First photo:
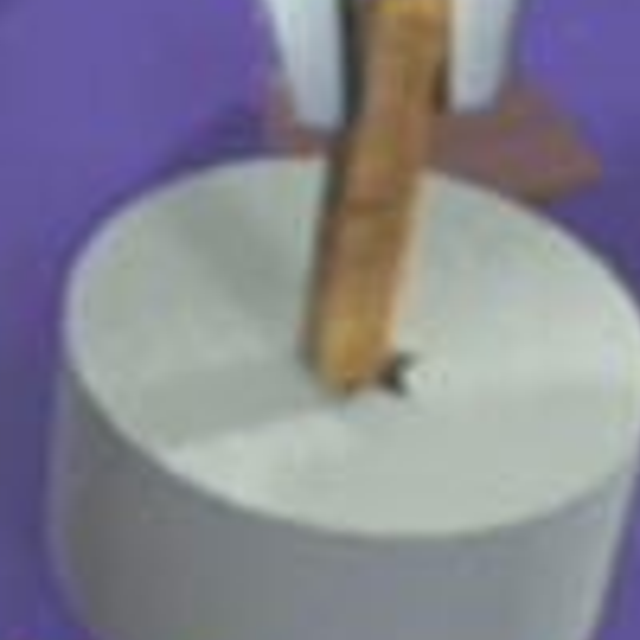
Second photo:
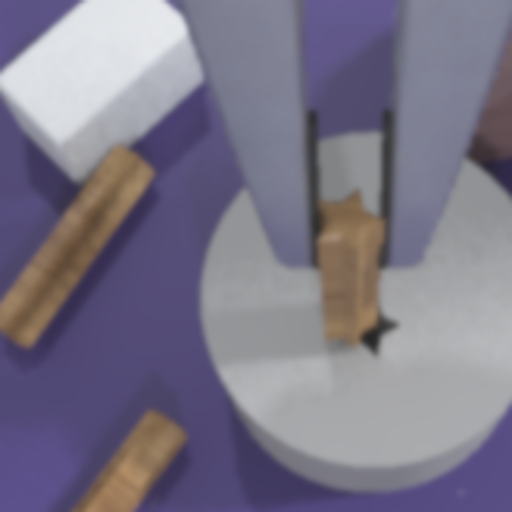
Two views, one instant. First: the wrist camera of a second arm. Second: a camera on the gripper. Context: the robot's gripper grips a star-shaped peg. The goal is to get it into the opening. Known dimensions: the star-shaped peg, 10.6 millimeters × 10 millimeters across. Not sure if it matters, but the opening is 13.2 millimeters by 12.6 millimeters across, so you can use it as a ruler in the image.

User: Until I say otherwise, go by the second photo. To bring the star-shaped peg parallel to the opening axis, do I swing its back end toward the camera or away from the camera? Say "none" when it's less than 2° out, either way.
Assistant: none
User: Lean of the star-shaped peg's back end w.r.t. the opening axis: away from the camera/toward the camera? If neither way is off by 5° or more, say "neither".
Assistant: neither
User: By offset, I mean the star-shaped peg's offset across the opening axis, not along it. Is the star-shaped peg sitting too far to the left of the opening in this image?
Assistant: Yes
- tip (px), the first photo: (341, 369)
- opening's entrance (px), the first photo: (369, 365)
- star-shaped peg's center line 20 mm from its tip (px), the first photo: (365, 229)
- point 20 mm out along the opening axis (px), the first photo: (394, 225)
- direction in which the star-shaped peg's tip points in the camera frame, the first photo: [-0.10, 0.78, 0.62]
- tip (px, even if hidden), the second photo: (348, 325)
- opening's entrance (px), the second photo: (366, 325)
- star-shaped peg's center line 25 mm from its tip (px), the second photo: (348, 280)
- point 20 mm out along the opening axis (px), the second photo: (368, 290)
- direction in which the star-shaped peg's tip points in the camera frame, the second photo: [0.00, 0.15, 0.99]
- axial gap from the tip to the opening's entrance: 0.2 mm
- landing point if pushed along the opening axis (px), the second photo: (348, 325)
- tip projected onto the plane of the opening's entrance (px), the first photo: (341, 370)
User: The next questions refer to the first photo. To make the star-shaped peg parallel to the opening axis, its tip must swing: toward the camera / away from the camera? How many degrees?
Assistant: 0°
